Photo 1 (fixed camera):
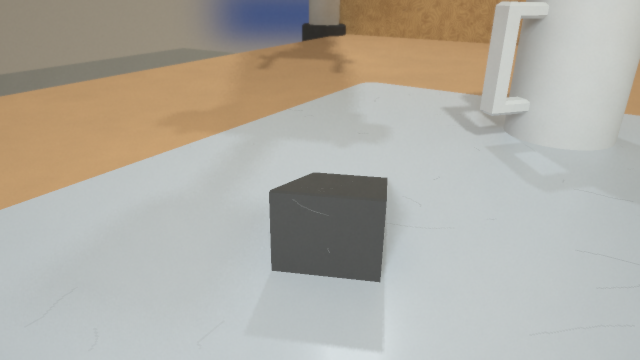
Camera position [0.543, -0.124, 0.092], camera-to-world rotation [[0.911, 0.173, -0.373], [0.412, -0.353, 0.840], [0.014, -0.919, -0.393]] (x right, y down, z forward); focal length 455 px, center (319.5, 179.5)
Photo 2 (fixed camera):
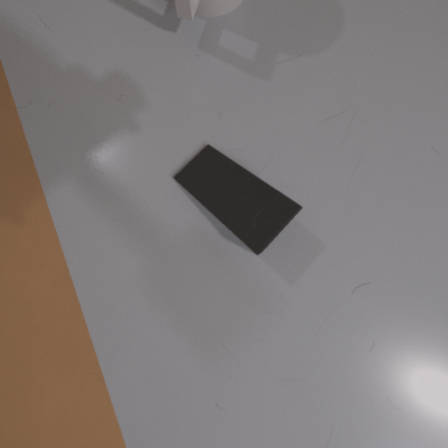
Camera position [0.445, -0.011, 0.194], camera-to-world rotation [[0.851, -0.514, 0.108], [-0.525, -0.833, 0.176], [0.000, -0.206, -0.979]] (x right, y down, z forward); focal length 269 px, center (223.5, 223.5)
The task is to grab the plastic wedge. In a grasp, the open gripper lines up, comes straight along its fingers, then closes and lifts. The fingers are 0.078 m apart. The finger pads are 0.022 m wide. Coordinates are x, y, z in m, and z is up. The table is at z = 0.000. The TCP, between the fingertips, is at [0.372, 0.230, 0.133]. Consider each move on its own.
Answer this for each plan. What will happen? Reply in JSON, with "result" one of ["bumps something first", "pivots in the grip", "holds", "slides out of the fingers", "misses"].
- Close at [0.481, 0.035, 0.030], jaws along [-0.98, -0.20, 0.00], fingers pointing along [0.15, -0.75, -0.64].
{"result": "misses"}
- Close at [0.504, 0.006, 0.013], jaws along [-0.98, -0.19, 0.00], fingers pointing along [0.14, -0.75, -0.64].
{"result": "holds"}
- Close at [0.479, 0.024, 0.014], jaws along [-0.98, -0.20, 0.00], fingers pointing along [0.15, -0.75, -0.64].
{"result": "holds"}
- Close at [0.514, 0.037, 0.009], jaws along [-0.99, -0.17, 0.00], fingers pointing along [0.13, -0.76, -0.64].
{"result": "bumps something first"}
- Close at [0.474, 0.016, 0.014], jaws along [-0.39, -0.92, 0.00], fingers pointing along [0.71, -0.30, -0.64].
{"result": "bumps something first"}
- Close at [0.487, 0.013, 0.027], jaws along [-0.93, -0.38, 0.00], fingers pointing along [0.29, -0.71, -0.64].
{"result": "holds"}
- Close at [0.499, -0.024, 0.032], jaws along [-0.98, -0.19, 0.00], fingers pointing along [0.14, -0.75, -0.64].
{"result": "misses"}
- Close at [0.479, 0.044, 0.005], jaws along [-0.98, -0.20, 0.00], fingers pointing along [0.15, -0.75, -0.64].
{"result": "bumps something first"}
